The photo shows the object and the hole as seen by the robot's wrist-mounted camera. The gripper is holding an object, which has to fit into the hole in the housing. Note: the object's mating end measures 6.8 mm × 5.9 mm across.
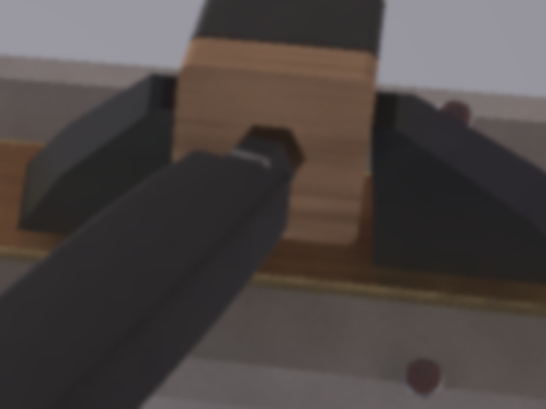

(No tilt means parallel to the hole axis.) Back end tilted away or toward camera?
away

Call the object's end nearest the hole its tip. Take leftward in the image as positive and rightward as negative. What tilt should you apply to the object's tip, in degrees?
17.7°

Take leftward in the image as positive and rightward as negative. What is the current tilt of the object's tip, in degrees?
-17.7°

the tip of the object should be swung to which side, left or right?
left

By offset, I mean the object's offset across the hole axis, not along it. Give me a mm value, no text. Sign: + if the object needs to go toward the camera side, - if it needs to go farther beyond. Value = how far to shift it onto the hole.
-2

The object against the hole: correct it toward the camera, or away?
away

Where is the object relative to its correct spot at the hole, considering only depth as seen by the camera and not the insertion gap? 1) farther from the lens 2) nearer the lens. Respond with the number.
2
